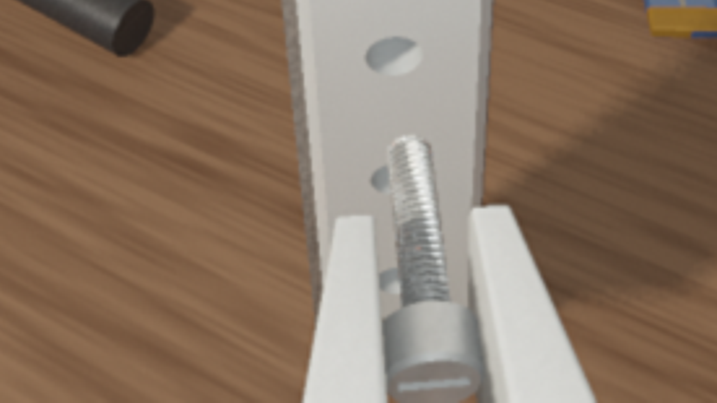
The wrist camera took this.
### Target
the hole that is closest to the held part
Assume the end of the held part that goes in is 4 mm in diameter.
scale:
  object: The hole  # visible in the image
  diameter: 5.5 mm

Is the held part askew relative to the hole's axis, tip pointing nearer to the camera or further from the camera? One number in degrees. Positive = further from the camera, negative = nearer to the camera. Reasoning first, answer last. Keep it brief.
If it were straight, the held part would be seen about 55° from end-on
It's seen about 55° from end-on
Its rear end leans 55 - 55 = 0°
=> 0
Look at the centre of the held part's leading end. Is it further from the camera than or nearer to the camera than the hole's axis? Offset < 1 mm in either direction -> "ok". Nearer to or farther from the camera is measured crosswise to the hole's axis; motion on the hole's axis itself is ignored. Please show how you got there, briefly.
Tip at x=409, y=148, hole at x=394, y=56
Gap along the axis ≈ 10.1 mm
Pushed straight in, it lands at x=400, y=56
Its miss has a component of 0.8 px further from the camera
Scale that way ≈ 6.92 px/mm
Offset = 0.8 / 6.92 = 0.1 mm
=> ok
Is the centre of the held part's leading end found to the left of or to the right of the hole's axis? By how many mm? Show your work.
Tip at x=409, y=148, hole at x=394, y=56
Gap along the axis ≈ 10.1 mm
Pushed straight in, it lands at x=400, y=56
Its miss has a component of 6.2 px to the right
Scale that way ≈ 10.4 px/mm
Offset = 6.2 / 10.4 = 0.6 mm
=> 0.6 mm right
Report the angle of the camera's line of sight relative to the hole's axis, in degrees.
51
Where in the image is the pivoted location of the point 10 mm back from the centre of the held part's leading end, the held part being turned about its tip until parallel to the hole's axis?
x=420, y=258
